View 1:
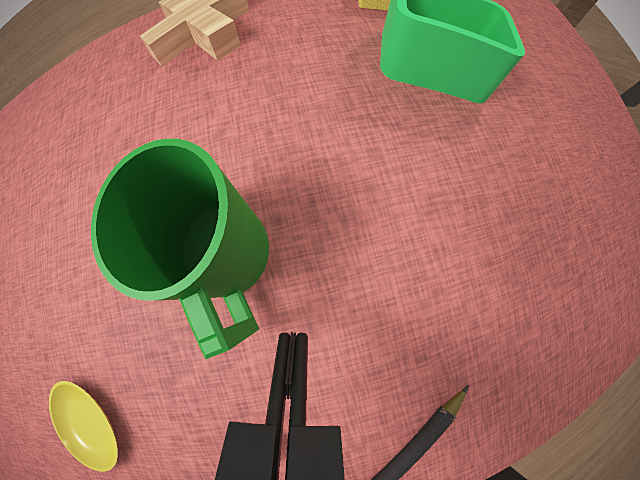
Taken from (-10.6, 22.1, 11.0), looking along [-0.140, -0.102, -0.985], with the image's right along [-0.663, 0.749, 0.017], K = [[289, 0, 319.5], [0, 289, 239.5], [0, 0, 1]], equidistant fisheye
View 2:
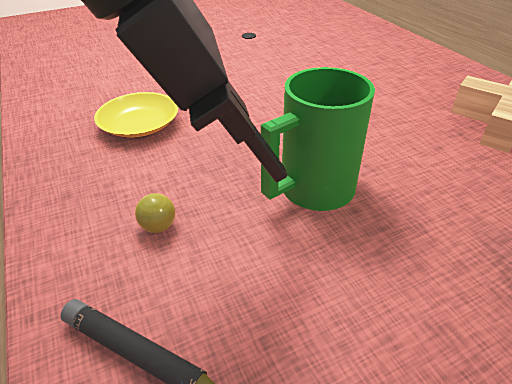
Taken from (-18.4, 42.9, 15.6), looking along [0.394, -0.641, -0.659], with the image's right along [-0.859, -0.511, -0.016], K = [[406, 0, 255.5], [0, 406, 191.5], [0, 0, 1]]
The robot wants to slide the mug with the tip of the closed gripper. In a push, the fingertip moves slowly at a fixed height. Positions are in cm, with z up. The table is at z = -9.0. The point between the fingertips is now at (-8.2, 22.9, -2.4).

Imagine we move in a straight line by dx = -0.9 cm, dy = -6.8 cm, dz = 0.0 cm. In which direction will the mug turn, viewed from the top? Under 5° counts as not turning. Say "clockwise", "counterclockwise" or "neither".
counterclockwise

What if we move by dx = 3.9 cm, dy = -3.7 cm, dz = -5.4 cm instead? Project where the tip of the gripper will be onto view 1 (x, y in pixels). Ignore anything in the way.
(220, 329)

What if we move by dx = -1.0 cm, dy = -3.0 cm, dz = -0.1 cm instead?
(260, 281)

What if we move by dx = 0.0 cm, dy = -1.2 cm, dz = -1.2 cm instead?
(277, 320)
